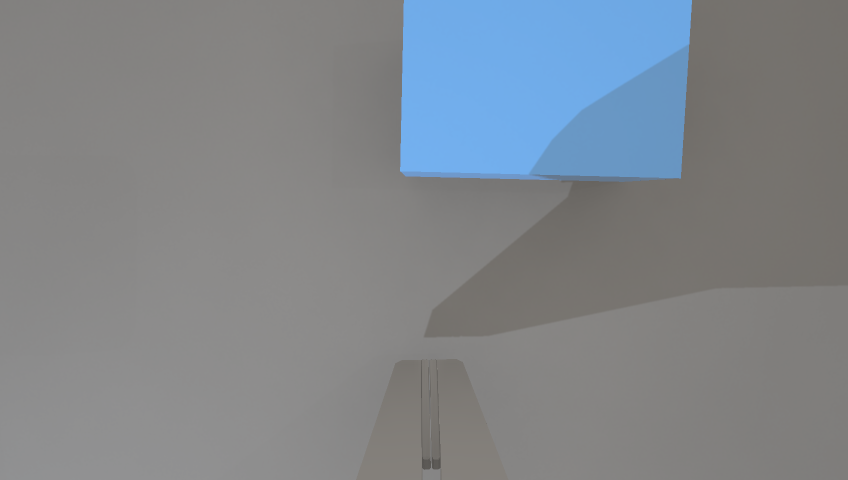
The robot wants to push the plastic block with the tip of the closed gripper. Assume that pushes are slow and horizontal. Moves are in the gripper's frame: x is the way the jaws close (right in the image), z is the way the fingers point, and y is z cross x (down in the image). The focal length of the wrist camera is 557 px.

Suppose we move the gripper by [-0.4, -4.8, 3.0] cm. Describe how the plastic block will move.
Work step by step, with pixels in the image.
The push goes from [429, 364] to [406, 134].
In the image, it goes mostly up.
The center of mass is at [528, 100]. Projected to the push's height, it's at [522, 106].
The push's line passes left of the center of mass.
Pushing up, left of the center of mass, turns it clockwise.
Answer: It slides, and turns clockwise by about 15° (seen from above).

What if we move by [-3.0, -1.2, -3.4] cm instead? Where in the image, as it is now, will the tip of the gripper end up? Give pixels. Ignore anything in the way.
[270, 465]

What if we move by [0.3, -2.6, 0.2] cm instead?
[442, 277]
